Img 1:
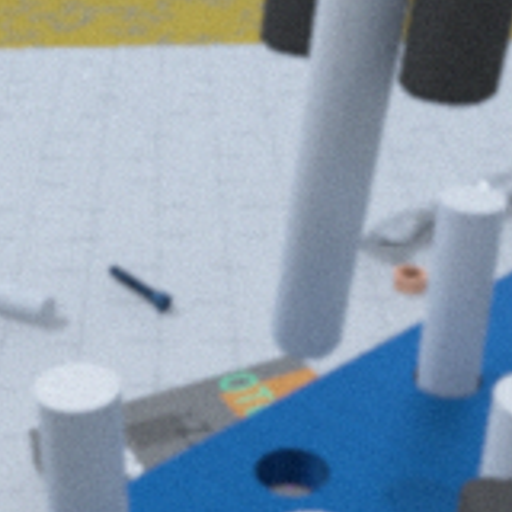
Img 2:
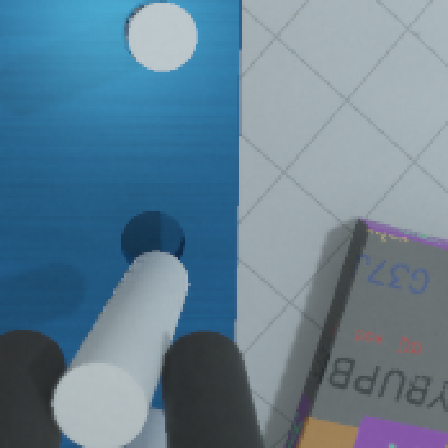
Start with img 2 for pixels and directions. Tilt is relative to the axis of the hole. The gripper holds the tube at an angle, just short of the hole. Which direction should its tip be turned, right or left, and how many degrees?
Left, 8 degrees

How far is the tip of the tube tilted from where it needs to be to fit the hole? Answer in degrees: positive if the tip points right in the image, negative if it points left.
+8°

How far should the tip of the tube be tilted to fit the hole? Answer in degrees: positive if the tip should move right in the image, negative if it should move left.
-8°

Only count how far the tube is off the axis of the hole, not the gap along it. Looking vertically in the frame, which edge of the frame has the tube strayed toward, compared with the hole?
The bottom edge
